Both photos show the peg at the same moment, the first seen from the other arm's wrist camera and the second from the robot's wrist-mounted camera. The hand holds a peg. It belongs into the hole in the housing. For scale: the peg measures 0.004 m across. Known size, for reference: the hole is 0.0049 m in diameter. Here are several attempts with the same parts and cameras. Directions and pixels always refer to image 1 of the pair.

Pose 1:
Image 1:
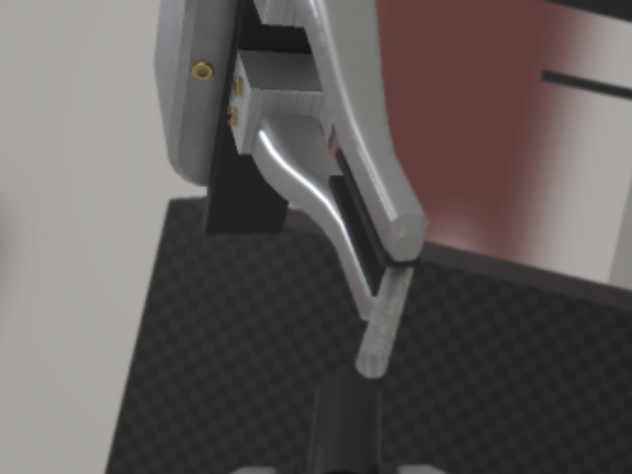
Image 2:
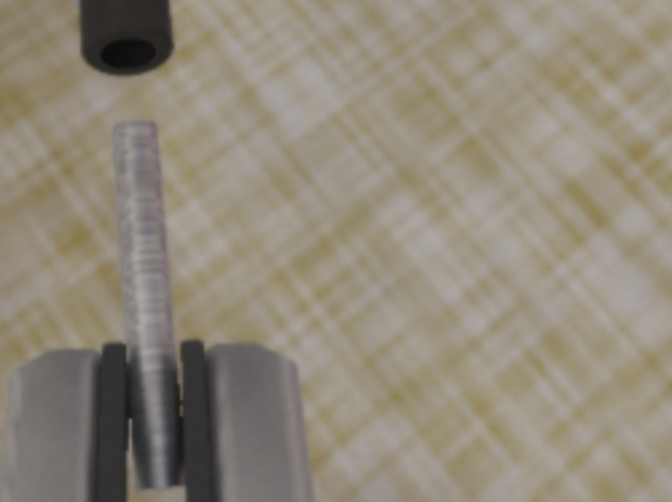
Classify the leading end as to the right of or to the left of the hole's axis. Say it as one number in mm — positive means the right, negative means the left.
2.6
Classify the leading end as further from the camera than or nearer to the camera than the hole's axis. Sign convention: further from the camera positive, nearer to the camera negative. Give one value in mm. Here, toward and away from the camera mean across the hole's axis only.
0.6
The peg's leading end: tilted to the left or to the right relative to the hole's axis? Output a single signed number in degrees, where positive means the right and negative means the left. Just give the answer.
-10
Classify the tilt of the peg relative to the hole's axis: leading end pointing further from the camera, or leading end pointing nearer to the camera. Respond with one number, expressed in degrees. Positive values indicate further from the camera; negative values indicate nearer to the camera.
-2
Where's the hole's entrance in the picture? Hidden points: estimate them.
(348, 395)

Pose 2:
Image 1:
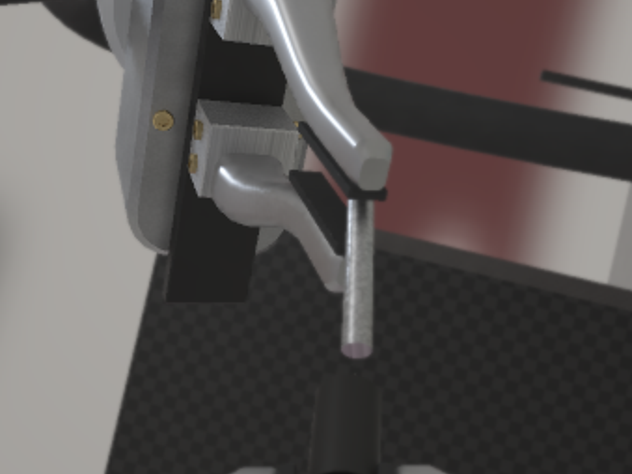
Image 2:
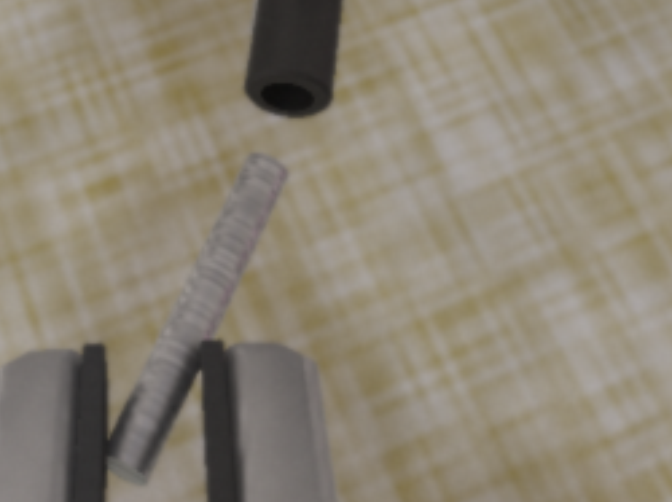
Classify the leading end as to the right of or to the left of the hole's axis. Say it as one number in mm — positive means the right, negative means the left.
0.7
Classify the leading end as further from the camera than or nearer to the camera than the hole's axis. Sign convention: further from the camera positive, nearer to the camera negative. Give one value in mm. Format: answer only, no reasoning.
-0.8
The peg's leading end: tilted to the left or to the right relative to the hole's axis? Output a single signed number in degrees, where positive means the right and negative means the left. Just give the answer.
1
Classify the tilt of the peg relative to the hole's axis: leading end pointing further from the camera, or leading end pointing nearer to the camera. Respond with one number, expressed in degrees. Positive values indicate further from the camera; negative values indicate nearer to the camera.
16
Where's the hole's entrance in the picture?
(348, 395)

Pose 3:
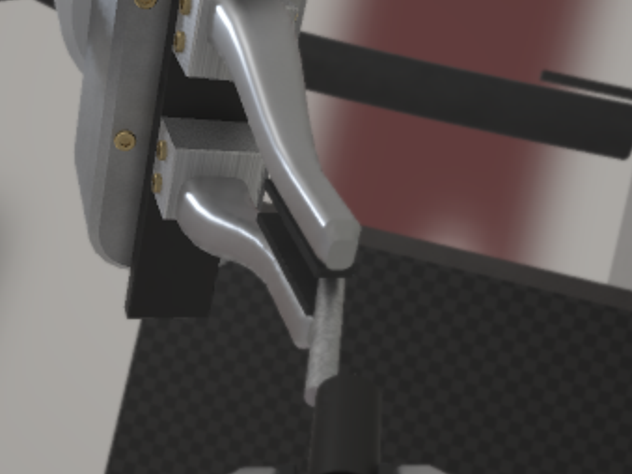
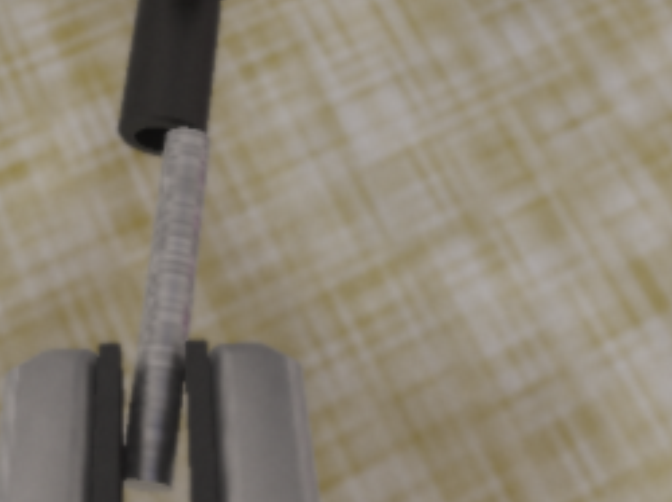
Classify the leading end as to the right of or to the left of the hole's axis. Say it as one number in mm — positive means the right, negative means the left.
-3.5
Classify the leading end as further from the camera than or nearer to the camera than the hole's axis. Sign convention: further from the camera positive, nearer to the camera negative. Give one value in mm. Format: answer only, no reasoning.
2.0
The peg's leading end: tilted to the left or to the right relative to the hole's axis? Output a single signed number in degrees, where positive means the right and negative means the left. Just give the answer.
0
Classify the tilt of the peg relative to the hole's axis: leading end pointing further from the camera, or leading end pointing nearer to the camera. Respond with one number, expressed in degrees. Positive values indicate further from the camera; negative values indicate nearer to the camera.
0
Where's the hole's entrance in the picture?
(348, 395)

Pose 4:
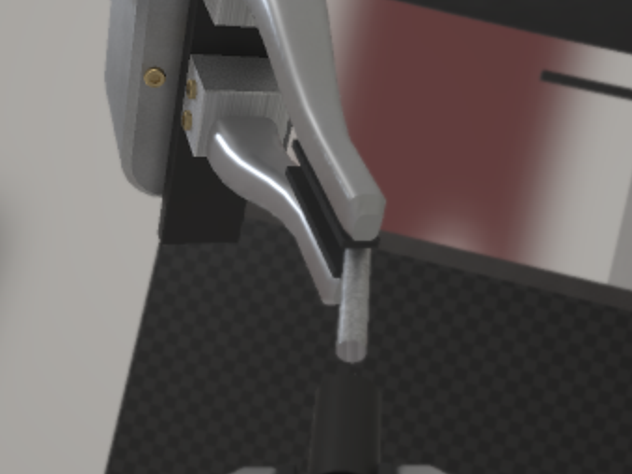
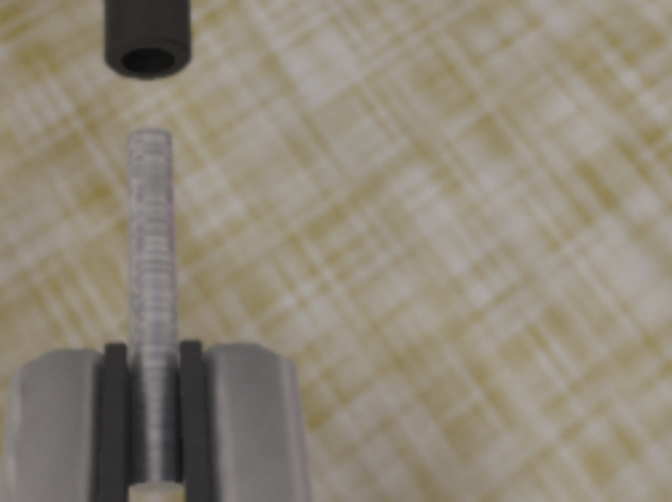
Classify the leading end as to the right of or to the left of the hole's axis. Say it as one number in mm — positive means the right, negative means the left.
0.0
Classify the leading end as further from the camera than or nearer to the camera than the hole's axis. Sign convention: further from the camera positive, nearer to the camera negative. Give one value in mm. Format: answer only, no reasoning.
0.0
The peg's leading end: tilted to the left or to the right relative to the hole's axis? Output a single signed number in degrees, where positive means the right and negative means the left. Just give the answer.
0
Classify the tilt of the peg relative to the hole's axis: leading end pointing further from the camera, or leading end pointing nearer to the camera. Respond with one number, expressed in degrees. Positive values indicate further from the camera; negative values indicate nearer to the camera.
0
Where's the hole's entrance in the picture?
(348, 395)
